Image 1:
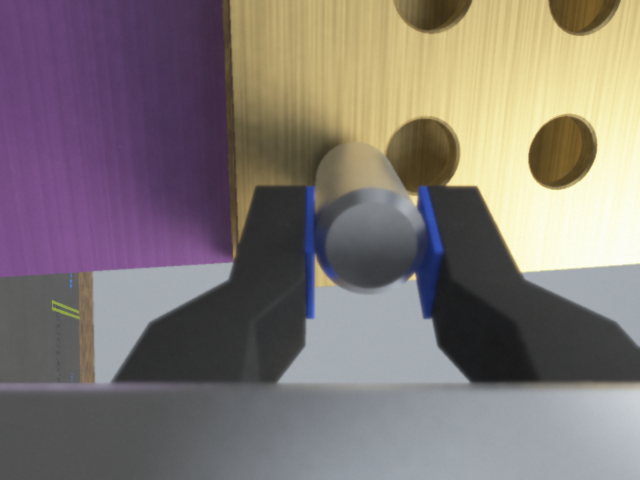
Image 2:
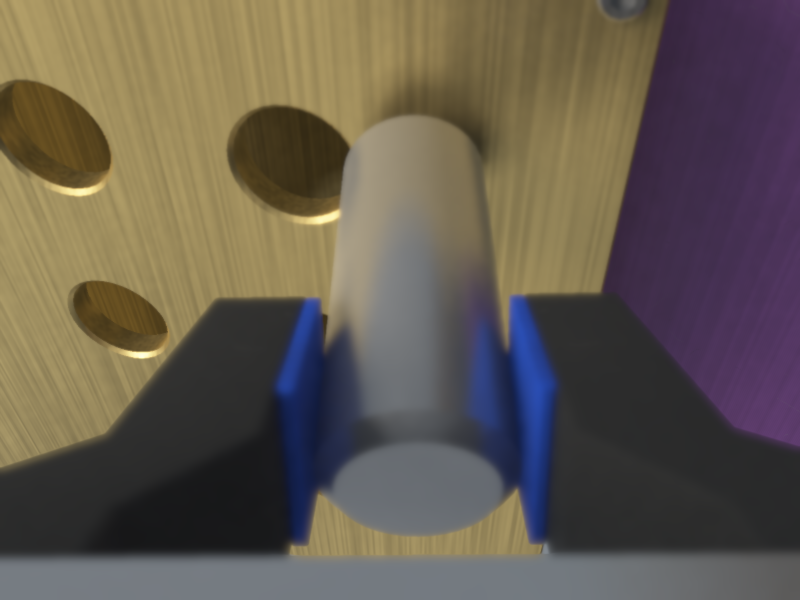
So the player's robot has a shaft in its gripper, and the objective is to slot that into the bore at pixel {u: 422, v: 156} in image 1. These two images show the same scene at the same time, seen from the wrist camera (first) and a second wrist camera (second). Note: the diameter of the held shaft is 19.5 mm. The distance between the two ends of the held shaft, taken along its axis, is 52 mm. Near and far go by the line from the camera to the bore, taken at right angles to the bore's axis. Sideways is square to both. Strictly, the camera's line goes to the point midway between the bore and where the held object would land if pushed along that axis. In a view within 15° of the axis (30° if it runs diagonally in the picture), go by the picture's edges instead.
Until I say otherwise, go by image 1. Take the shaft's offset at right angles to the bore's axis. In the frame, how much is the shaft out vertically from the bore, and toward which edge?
4 mm, toward the bottom edge
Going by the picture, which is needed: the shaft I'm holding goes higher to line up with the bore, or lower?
higher
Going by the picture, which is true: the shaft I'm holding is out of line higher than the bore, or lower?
lower
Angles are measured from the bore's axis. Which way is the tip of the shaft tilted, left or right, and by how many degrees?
Right, 11.9 degrees
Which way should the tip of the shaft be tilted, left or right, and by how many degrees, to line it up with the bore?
Left, 11.9 degrees
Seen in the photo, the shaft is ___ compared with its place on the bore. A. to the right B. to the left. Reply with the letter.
B
